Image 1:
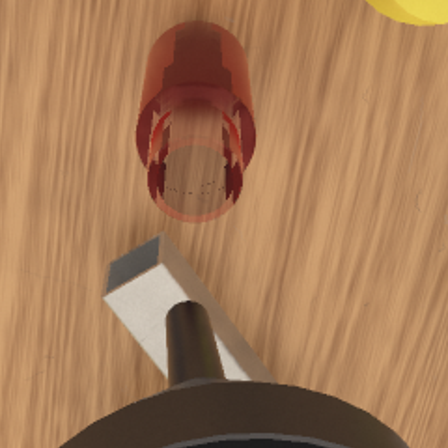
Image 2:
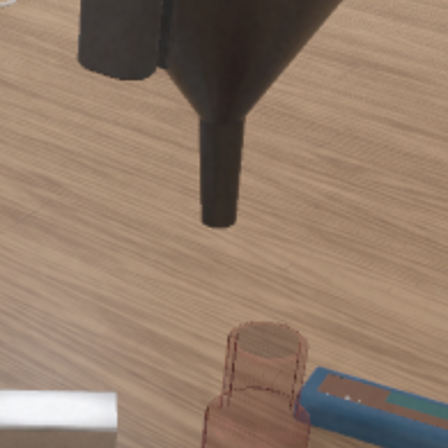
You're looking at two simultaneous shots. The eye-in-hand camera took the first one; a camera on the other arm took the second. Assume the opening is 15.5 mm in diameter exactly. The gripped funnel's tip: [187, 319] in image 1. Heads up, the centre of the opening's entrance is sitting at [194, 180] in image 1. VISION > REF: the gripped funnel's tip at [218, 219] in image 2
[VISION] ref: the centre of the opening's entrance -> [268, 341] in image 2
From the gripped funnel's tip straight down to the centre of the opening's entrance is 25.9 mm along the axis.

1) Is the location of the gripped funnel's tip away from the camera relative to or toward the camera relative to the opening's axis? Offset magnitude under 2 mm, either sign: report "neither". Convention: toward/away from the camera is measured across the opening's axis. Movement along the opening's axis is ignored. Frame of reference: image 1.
Away

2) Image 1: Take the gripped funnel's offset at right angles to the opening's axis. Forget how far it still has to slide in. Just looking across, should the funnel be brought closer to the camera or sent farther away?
closer

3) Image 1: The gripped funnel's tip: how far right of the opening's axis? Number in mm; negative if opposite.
-0.8

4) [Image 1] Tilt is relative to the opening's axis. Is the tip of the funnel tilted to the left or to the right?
The tip is tilted to the left.

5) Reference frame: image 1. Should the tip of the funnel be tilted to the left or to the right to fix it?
The tip should be tilted to the right.
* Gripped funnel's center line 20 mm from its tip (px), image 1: [197, 382]
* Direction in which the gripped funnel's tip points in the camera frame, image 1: [-0.10, -0.48, 0.87]
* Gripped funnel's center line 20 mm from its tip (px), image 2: [221, 139]
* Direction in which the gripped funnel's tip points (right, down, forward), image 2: [0.02, 0.75, 0.66]
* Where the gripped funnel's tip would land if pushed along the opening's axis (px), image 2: [208, 317]
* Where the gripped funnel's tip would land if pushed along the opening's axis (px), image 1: [189, 254]
